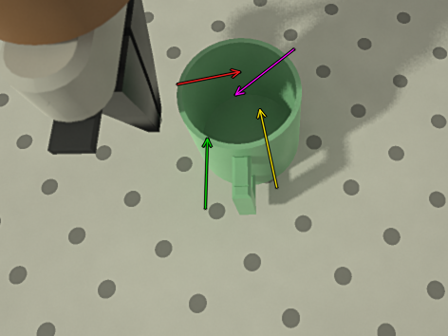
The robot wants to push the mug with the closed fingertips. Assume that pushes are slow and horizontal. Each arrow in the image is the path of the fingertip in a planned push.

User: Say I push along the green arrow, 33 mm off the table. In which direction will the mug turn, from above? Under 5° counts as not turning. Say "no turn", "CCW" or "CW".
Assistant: CW
